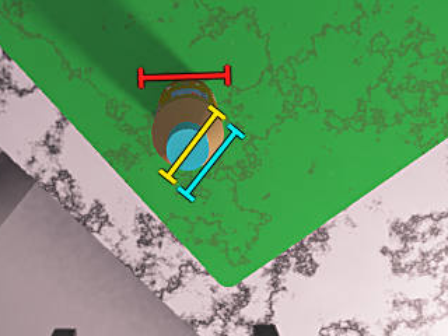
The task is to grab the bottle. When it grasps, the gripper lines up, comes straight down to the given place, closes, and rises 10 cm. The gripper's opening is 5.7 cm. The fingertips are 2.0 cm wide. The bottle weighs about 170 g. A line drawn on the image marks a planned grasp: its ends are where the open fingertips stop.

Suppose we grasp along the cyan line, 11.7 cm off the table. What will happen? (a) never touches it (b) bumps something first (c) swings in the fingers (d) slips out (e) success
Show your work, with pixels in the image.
Open fingertips: [186, 194] and [235, 131]
Way in: clear.
The fingers overlap it by 2.0 cm from their tips.
They meet a corner or a slope.
That's too steep for friction to hold.
Answer: d
